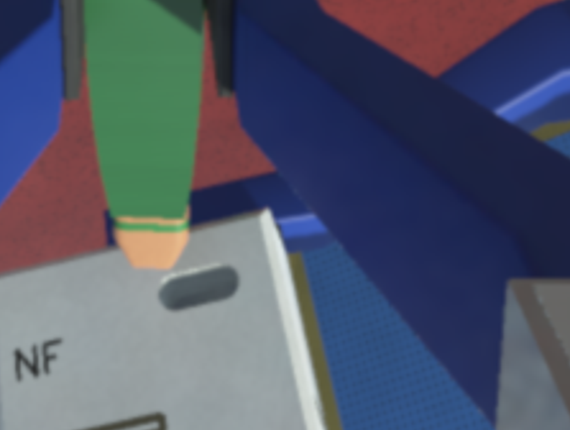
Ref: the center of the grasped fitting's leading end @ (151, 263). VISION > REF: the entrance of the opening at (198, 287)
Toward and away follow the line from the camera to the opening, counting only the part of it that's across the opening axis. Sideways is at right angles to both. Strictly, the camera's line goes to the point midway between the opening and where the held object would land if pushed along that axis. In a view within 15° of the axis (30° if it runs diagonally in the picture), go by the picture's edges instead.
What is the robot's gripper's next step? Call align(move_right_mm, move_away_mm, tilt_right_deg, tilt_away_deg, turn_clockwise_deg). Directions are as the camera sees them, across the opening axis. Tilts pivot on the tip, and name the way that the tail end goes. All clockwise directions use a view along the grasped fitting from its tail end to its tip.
align(2.7, -3.3, -25, -27, -10)

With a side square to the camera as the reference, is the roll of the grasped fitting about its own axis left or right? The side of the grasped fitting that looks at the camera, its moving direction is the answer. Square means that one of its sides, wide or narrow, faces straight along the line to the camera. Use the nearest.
Left
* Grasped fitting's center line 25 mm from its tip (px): (147, 33)
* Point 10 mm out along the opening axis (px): (178, 252)
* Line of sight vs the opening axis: 20.7 degrees
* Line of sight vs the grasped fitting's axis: 54.0 degrees
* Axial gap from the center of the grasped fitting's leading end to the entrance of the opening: 4 mm
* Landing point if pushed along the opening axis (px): (159, 275)
